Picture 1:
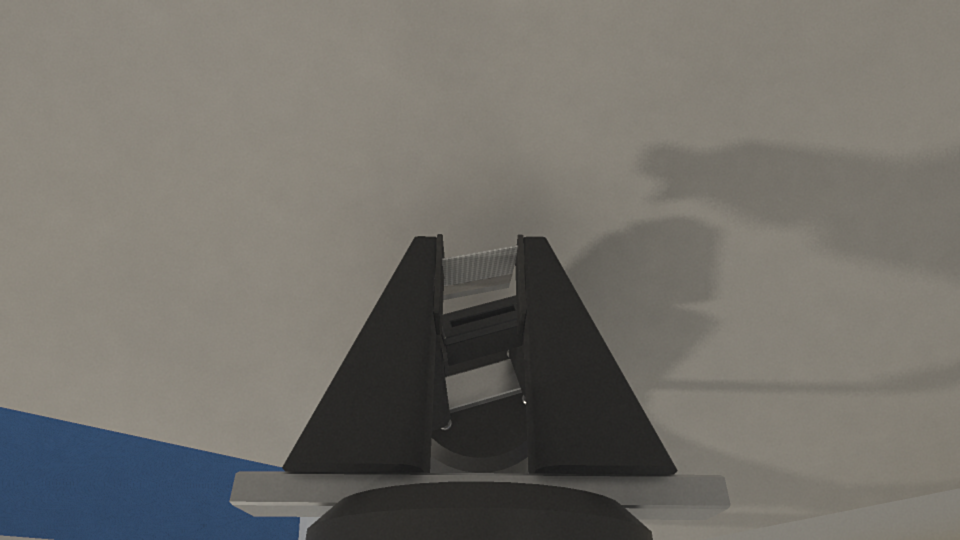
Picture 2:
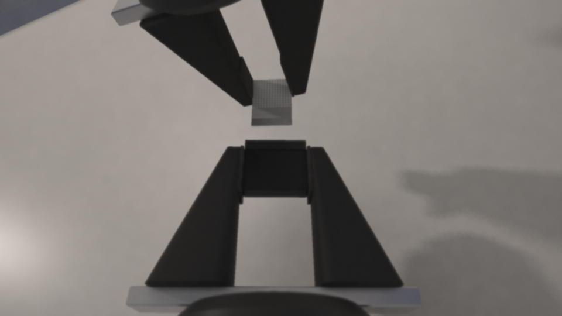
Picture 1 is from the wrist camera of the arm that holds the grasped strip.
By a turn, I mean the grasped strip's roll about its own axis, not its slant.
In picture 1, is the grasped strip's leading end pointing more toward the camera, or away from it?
away
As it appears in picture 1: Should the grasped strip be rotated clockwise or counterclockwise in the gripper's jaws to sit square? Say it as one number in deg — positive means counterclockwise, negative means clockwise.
-13
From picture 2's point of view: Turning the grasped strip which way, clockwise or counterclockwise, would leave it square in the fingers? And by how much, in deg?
counterclockwise, 13°
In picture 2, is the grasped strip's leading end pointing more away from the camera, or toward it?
toward
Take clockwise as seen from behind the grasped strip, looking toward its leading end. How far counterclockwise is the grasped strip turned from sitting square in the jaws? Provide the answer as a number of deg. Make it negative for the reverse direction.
13
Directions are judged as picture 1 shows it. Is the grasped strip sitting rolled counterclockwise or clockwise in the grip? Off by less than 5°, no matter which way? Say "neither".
counterclockwise
